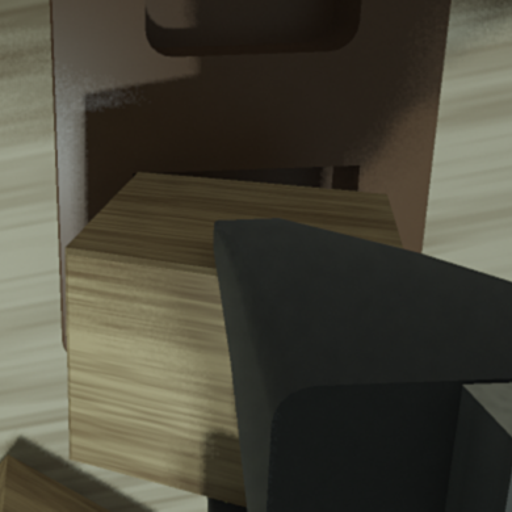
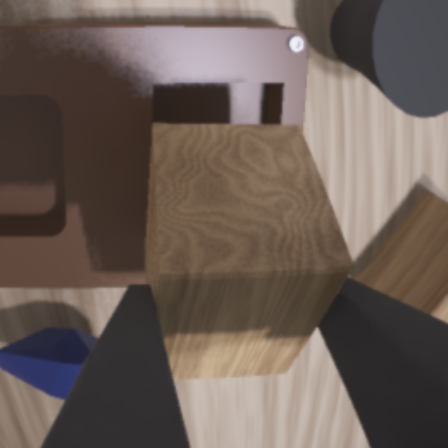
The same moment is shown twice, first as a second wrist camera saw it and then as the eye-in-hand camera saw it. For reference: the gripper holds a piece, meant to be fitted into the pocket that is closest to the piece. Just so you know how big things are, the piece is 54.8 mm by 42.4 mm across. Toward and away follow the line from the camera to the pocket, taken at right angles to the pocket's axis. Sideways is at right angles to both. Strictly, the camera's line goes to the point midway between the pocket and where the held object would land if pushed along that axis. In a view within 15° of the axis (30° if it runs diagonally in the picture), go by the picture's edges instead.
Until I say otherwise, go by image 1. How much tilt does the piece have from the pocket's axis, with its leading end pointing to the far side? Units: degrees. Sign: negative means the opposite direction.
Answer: +15
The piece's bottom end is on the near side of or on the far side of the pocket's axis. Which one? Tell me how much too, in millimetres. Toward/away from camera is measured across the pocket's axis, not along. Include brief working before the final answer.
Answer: Image 1: leading end at (251, 267), pocket at (243, 251)
Image 2: leading end at (215, 191), pocket at (216, 165)
Let g be the gap along the axis, d the offset away from image 1's camera, and s the offset to the right in image 1
s ≈ -0.4 mm
In image 1 it looks 4.0 mm out along the axis: 0.52 g + 0.86 d = 4.0
In image 2 it looks -5.0 mm across the axis (right is positive): 1.0 d + 0.08 s = -5.0
Solving: g = 15.9 mm, d = -5.0 mm
Final answer: 5.0 mm to the near side
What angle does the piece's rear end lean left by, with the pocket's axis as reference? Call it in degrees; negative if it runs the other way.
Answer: +17
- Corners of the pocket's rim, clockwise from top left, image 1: (132, 173), (360, 165), (346, 323), (133, 331)
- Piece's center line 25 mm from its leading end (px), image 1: (238, 316)
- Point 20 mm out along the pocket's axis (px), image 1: (268, 290)
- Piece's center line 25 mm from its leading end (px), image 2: (225, 254)
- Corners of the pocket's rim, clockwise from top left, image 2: (152, 83), (284, 82), (269, 236), (149, 242)
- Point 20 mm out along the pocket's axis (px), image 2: (231, 187)
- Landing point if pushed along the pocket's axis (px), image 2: (205, 174)
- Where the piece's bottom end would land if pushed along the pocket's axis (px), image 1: (232, 237)
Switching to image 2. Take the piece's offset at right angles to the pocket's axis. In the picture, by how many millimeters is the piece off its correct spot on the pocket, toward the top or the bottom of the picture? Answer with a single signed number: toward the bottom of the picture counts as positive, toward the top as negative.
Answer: +2.9 mm
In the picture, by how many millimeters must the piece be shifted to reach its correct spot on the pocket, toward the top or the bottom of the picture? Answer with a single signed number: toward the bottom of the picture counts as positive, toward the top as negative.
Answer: -2.9 mm
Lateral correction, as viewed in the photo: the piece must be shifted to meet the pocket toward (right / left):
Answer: Right
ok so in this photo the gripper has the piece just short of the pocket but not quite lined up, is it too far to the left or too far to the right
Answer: too far to the left
